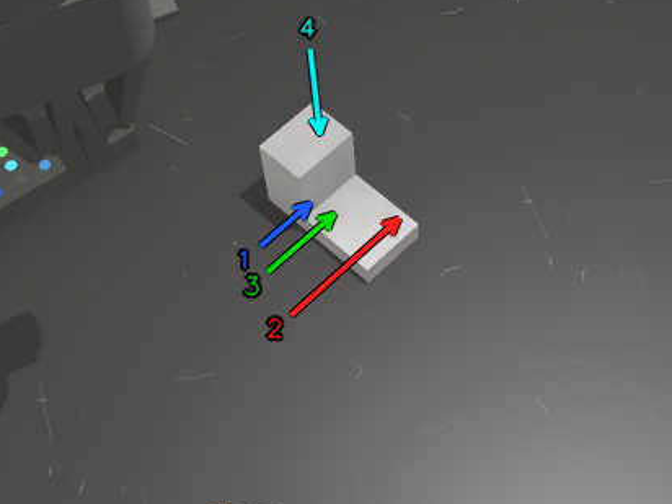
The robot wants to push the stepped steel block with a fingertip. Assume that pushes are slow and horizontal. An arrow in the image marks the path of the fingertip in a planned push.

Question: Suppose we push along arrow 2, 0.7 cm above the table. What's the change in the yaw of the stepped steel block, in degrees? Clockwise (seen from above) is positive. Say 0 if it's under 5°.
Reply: -45
